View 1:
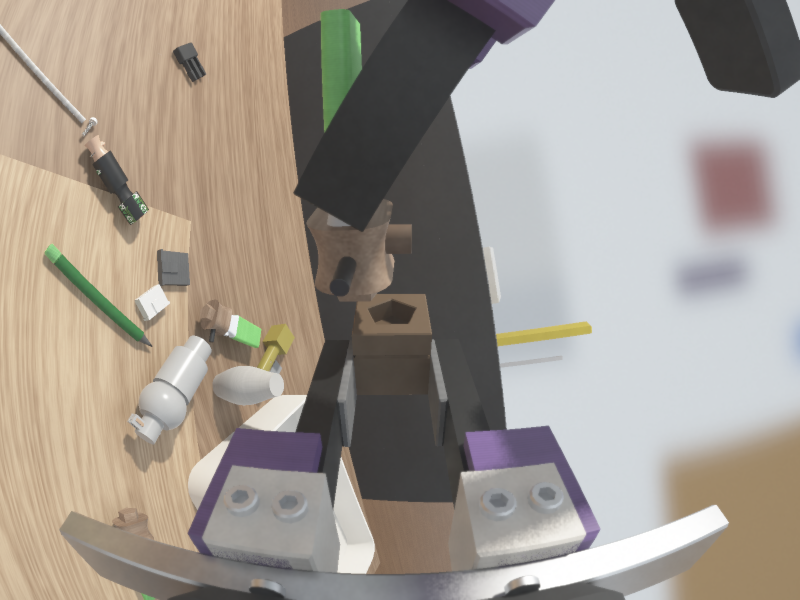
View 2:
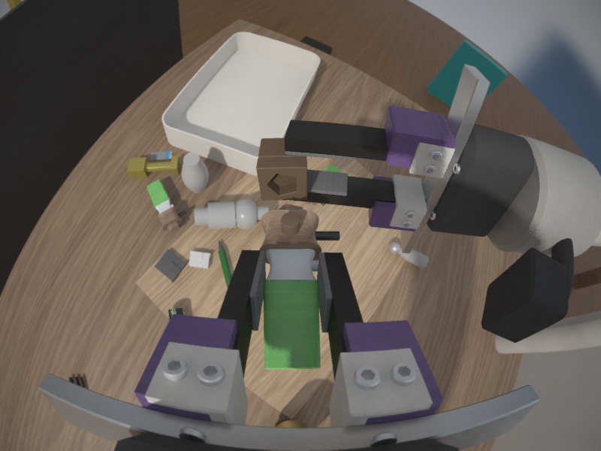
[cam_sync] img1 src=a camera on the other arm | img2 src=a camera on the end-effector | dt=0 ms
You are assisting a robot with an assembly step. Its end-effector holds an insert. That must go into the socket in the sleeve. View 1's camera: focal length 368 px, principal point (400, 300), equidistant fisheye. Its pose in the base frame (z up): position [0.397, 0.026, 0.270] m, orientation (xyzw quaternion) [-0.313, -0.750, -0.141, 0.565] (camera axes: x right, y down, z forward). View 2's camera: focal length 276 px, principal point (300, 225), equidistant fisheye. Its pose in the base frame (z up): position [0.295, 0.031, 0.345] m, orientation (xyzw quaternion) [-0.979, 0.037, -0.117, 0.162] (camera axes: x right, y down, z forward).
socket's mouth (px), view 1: (391, 311)
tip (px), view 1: (357, 290)
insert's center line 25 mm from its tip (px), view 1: (350, 201)
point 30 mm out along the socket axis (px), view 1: (391, 211)
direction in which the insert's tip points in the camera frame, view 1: [0.02, 0.85, 0.52]
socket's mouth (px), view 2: (282, 185)
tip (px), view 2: (289, 212)
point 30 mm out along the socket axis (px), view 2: (280, 239)
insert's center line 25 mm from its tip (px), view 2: (290, 259)
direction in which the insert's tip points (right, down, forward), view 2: [-0.03, -0.82, 0.58]
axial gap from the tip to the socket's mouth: 9 mm
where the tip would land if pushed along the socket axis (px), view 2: (290, 198)
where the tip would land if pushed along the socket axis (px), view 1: (359, 317)
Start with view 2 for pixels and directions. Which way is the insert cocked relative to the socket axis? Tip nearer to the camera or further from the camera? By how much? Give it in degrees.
1.3° nearer
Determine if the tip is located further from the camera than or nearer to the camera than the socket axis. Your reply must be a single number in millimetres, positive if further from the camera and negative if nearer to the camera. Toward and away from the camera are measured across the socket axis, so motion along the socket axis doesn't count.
9
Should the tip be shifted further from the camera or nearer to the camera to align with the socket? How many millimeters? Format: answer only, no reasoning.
9 mm nearer
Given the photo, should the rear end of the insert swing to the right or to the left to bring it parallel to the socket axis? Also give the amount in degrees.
1.7° left
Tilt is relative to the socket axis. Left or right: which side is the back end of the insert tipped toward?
Right
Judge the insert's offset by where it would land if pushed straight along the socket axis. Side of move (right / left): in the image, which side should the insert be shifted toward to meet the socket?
Left
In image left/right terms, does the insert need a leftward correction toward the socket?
Yes
